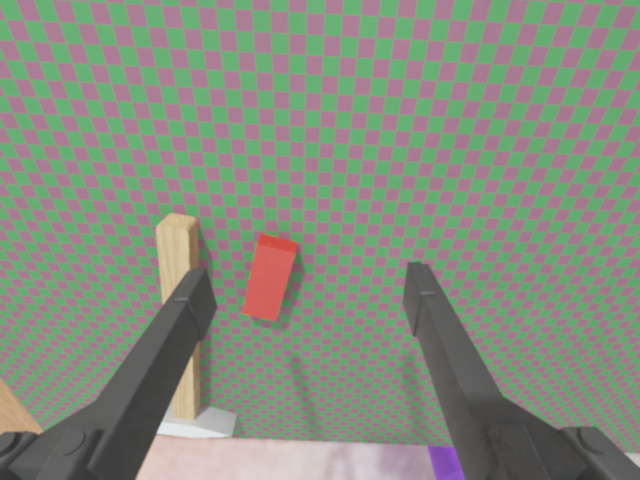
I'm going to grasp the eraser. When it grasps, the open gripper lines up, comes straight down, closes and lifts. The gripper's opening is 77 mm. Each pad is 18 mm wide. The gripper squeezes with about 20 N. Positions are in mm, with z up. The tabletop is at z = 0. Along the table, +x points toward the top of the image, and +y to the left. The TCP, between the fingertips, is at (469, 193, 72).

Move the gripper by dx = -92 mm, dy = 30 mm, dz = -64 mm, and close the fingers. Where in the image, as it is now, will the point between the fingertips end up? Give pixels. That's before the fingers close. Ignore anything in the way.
(273, 326)

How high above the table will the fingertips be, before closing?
8 mm

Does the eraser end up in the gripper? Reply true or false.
false

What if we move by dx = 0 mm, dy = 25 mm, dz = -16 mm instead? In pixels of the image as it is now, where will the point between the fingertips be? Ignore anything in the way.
(253, 261)

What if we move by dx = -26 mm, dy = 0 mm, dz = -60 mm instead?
(313, 255)
